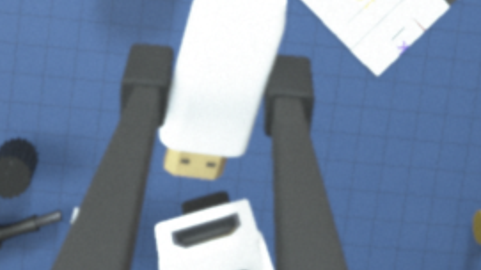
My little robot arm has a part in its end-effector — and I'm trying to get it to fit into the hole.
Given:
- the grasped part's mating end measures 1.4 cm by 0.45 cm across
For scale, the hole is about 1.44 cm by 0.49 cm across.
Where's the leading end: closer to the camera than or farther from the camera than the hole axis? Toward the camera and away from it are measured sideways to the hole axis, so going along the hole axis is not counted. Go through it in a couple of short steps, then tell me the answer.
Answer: Leading end at [193, 171], hole at [206, 232]
Gap along the axis ≈ 10.7 mm
Pushed straight in, it lands at [201, 206]
Its miss has a component of 26.0 px farther from the camera
Scale that way ≈ 3.12 px/mm
Offset = 26.0 / 3.12 = 8.3 mm
Final answer: Farther
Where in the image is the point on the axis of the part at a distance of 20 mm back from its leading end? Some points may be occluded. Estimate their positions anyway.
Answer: [213, 100]
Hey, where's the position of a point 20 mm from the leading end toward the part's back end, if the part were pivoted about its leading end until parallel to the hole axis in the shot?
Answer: [176, 101]
